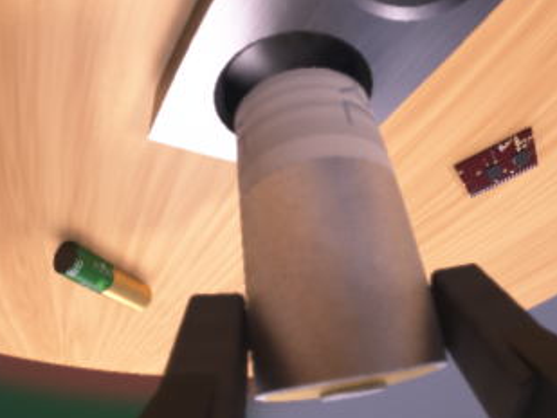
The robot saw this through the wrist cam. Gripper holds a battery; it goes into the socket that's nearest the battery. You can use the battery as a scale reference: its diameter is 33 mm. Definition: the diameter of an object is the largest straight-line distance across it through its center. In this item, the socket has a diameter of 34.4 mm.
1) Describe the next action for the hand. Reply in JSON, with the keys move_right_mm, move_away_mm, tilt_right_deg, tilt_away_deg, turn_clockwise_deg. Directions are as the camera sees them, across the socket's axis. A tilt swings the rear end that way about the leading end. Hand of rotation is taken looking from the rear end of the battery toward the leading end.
{"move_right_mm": -1.1, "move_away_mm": -5.3, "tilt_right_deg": -1, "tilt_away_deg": 0, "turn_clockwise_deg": 0}

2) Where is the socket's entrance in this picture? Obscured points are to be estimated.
(294, 97)

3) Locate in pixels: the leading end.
(303, 120)

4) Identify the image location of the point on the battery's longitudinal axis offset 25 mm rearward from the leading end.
(320, 209)

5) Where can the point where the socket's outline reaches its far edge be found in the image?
(302, 142)

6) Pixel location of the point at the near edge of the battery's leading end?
(293, 68)

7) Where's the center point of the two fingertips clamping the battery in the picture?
(340, 309)

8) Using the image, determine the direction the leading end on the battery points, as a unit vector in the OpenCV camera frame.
[-0.10, -0.78, 0.62]

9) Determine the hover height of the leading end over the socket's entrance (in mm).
2.6

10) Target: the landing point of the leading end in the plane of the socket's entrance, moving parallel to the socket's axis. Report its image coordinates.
(301, 112)

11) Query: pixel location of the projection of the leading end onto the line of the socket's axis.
(295, 105)

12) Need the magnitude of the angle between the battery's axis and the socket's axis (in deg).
1
